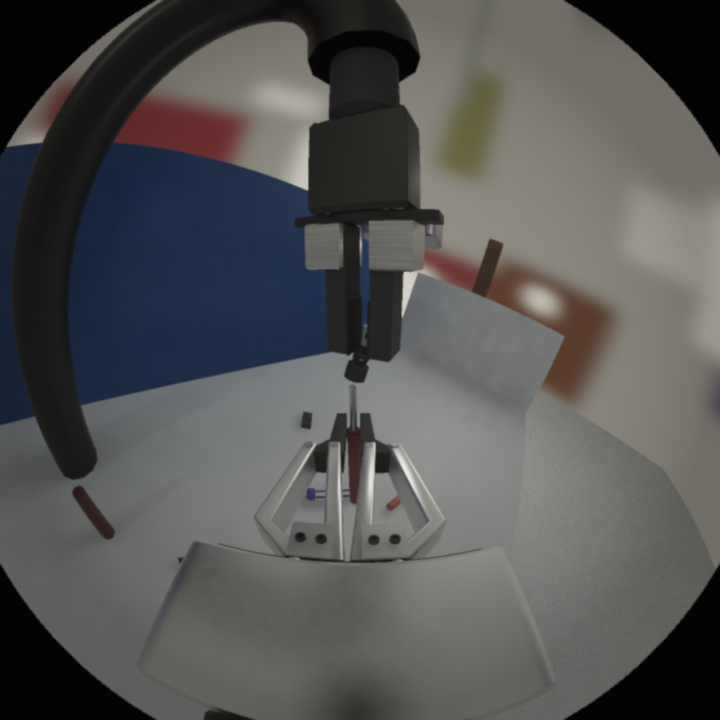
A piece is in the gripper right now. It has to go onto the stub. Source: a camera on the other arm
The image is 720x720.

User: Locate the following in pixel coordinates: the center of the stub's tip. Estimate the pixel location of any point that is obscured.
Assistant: (352, 385)
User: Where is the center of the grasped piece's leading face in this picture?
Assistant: (354, 378)
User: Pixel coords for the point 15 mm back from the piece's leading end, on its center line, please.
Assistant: (360, 357)
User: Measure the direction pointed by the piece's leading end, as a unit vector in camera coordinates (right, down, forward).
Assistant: [-0.30, 0.91, 0.30]
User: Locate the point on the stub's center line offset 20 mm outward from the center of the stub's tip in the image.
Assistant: (352, 357)
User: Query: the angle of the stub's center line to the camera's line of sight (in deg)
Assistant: 61
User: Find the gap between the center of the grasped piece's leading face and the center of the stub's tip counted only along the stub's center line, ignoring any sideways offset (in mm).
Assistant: 4.6
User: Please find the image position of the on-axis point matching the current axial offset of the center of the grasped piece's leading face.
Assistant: (352, 379)
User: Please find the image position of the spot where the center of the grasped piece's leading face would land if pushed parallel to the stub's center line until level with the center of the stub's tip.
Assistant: (354, 384)
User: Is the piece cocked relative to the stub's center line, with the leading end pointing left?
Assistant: Yes
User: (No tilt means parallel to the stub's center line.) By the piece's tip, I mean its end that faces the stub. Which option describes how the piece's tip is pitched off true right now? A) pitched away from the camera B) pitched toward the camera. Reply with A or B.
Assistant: B
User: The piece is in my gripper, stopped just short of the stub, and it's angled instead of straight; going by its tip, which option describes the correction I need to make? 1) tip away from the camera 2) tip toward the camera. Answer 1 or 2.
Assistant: 1
